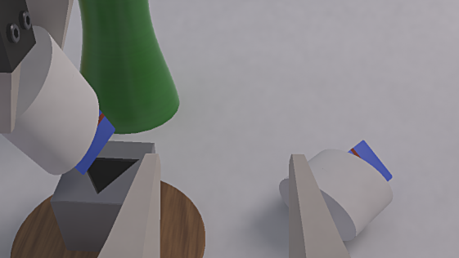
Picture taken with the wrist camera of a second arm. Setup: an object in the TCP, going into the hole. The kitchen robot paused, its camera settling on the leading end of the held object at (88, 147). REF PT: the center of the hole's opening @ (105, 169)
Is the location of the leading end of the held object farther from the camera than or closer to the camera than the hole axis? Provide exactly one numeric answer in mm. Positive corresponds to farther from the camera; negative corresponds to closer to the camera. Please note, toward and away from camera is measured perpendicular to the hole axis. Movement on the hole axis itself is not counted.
2
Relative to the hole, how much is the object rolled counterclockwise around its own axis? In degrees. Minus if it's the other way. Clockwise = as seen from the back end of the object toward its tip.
0
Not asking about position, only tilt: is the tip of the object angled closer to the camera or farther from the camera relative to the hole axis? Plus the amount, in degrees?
farther, 11°
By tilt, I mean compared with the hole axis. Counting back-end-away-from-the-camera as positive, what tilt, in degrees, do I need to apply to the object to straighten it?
11 degrees
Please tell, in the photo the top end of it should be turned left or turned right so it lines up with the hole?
right
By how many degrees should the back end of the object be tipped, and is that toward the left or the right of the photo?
21°, toward the right.
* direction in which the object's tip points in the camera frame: [0.27, 0.45, 0.85]
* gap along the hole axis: 12 mm
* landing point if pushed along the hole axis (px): (93, 168)
